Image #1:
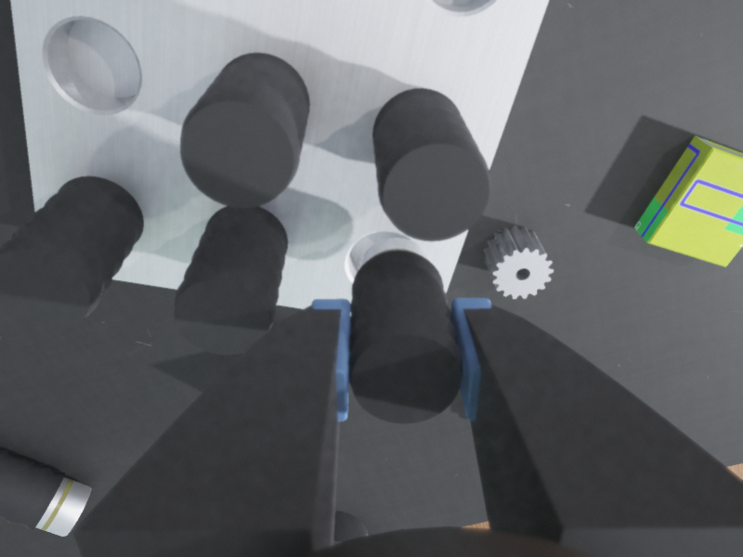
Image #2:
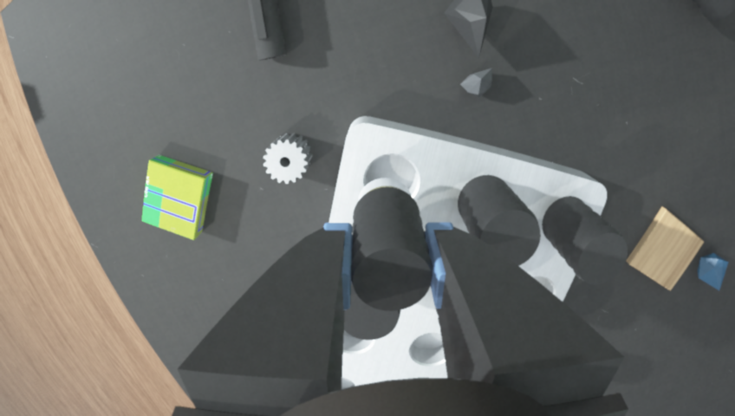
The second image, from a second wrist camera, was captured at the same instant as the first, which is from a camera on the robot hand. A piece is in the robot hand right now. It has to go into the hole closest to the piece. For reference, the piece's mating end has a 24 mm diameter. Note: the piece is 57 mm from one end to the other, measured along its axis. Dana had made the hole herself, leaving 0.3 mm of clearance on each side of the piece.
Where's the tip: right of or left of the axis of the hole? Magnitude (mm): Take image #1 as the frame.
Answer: 3.8 mm right
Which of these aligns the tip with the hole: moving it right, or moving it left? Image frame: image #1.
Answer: left
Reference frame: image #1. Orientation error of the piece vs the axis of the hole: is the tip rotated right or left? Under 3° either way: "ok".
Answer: ok
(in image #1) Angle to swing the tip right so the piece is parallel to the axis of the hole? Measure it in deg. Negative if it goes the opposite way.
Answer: -1
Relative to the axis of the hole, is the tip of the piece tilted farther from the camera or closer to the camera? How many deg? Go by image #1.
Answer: 6° farther
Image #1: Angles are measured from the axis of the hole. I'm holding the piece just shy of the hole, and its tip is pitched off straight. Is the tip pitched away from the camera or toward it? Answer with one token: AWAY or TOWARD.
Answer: AWAY
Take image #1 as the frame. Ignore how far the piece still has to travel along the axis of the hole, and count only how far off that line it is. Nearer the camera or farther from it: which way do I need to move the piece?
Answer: Farther from it.
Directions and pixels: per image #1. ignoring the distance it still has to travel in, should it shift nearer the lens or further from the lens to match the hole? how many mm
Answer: further from the lens, 5.1 mm
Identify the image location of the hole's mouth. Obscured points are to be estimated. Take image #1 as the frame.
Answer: [383, 264]
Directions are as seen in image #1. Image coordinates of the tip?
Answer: [395, 270]
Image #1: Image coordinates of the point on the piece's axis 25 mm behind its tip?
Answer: [399, 310]
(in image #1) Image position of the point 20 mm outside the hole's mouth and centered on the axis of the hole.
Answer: [386, 297]
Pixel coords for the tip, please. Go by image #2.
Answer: [385, 201]
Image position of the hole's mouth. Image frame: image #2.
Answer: [391, 181]
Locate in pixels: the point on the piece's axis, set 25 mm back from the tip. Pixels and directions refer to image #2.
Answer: [387, 230]
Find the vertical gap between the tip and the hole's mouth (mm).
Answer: 12.9
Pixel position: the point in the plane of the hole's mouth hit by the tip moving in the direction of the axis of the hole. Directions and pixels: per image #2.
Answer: [384, 192]
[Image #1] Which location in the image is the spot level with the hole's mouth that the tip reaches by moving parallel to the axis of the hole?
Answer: [393, 250]
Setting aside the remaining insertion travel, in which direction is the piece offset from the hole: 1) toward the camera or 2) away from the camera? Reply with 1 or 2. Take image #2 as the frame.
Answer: 2
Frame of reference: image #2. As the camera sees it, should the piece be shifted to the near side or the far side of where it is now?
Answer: the near side
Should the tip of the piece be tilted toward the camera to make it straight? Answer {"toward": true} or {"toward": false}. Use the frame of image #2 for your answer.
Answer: {"toward": false}
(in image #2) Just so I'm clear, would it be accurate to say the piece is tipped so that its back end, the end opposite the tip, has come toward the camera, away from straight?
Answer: No
